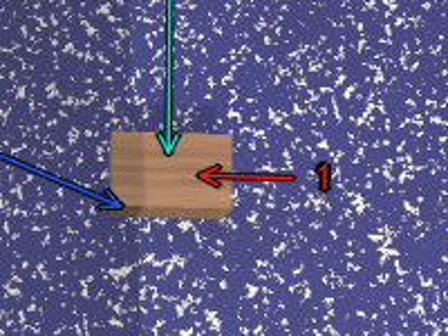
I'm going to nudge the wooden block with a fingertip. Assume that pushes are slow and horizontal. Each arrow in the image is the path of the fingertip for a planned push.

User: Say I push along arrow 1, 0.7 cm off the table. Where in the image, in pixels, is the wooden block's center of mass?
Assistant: [168, 176]

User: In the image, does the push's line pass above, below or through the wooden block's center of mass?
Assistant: Through it

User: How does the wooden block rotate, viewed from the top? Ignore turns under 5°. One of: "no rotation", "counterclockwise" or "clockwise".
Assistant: no rotation
